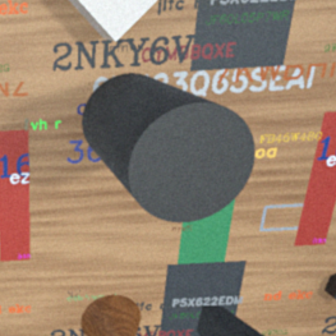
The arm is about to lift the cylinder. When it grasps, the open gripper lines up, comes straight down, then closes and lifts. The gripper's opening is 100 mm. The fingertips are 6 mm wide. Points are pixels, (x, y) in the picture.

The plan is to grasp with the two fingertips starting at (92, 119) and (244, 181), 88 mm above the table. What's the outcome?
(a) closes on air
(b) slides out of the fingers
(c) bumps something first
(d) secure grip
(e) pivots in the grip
d
